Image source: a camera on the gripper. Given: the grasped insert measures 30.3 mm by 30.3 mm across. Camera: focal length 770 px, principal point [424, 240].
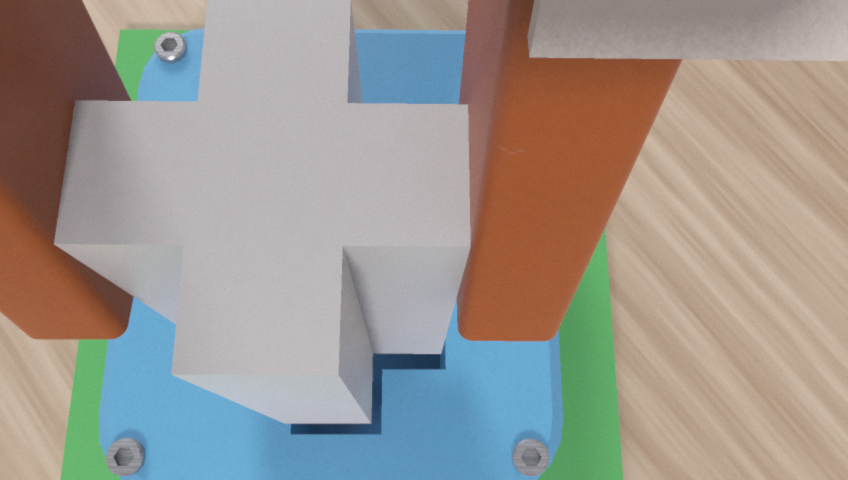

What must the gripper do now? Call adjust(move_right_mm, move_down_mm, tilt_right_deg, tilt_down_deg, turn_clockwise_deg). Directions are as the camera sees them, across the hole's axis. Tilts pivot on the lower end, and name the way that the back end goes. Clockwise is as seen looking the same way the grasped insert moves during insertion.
adjust(0.3, 0.2, 0, 0, 0)
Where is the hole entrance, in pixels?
[339, 325]
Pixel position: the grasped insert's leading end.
[332, 311]
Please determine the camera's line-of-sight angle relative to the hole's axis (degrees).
12 deg
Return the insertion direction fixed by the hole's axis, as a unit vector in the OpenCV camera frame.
[-0.02, 0.29, 0.96]
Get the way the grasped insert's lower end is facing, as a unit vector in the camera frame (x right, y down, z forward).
[-0.02, 0.29, 0.96]
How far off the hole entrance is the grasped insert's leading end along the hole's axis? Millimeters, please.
Can't tell exactly from nearly end-on: about 4 to 17 mm. A side view would settle it.
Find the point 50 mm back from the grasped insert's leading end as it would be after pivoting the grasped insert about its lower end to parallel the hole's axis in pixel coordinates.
[271, 180]
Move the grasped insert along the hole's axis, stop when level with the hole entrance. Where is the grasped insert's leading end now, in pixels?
[337, 323]
